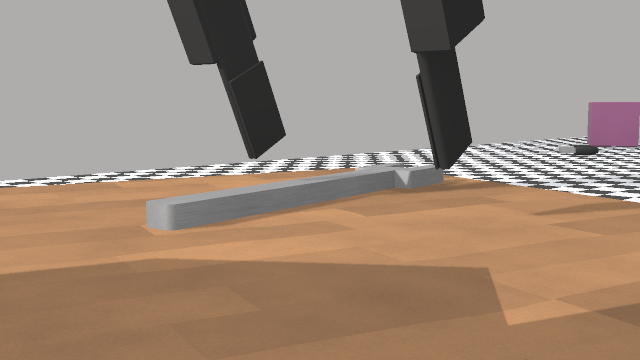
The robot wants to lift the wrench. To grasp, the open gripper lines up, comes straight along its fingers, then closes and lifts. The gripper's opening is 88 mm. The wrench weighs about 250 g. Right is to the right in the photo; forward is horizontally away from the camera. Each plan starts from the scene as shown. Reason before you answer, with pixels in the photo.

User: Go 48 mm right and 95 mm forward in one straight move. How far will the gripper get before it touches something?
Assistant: Path of the gripper's tip: (352, 150) to (431, 138)
Height above the table: 25 mm to 25 mm
Nothing is in the way.
Answer: All the way

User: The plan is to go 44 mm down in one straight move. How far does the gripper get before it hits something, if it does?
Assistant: Path of the gripper's tip: (352, 150) to (352, 254)
Height above the table: 25 mm to -19 mm
After 21 mm, a finger hits the table at (256, 204).
Answer: About 21 mm
